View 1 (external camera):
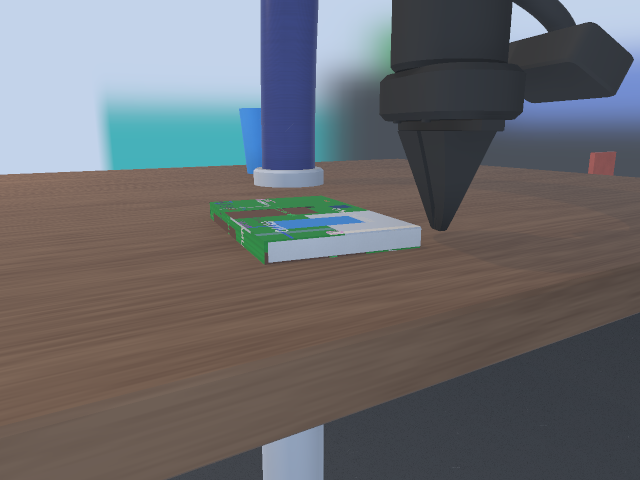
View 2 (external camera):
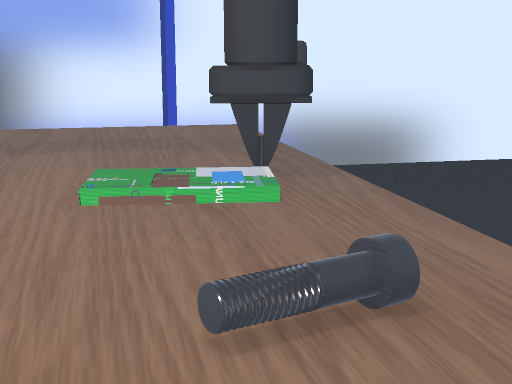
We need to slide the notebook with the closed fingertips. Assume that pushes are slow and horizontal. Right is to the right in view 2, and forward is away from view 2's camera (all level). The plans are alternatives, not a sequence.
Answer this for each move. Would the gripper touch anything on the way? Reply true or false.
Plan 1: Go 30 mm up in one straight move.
false
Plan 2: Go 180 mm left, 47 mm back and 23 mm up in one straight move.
false
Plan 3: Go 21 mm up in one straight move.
false
